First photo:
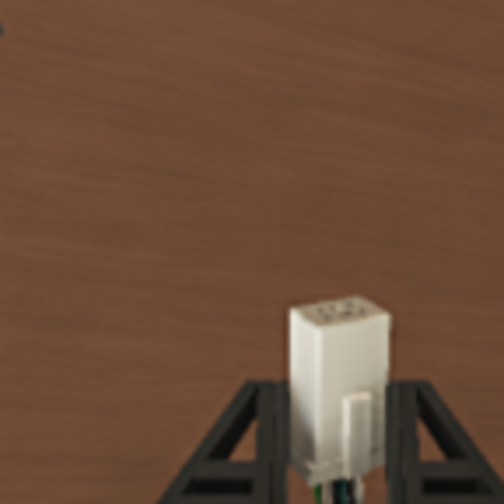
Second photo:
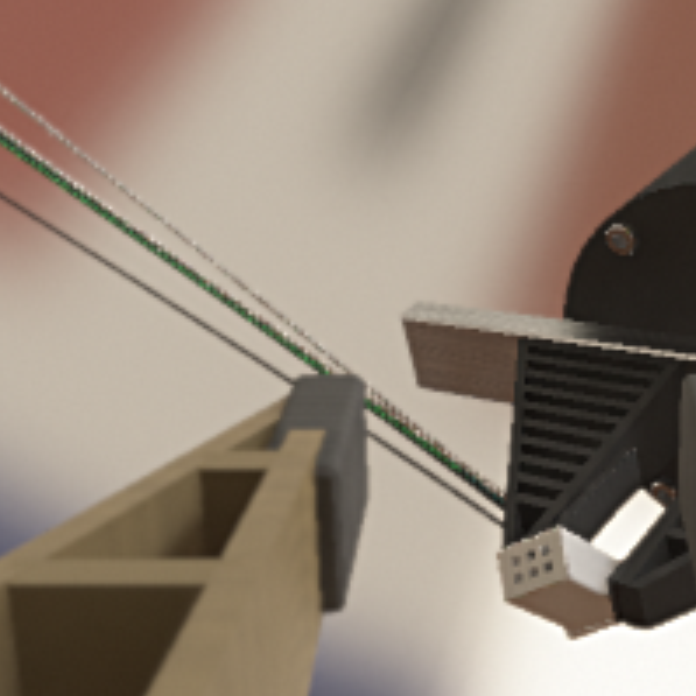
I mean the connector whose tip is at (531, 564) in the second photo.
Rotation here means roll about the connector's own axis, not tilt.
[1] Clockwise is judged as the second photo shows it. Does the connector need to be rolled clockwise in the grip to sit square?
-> Yes
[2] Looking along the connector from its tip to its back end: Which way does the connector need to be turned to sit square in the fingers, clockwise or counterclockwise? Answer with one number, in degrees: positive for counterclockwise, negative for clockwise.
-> -30.8
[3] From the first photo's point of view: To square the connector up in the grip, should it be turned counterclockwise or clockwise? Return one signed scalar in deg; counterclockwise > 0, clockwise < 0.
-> -30.8
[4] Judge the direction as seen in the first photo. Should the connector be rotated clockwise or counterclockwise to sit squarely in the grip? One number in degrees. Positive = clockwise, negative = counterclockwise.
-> 30.8
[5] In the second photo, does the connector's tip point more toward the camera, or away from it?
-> Toward
